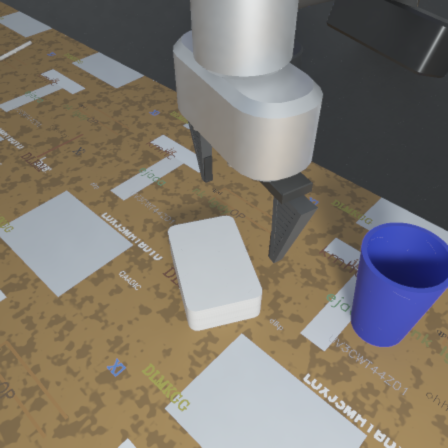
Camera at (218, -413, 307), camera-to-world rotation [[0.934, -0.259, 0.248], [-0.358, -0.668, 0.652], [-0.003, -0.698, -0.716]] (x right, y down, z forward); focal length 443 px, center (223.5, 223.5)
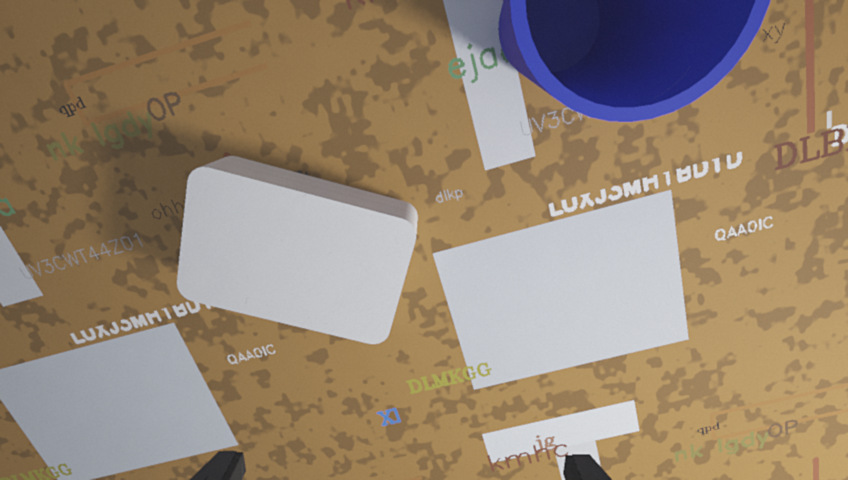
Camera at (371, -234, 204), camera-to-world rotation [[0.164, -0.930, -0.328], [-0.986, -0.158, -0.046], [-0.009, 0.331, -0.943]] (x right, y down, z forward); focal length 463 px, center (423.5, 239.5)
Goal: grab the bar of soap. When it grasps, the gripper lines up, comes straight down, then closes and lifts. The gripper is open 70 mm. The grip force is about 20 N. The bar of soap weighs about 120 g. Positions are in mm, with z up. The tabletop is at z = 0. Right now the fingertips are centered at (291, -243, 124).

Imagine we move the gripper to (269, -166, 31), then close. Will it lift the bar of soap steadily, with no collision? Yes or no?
No

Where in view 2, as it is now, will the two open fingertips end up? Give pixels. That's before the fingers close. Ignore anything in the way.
(142, 303) and (309, 305)
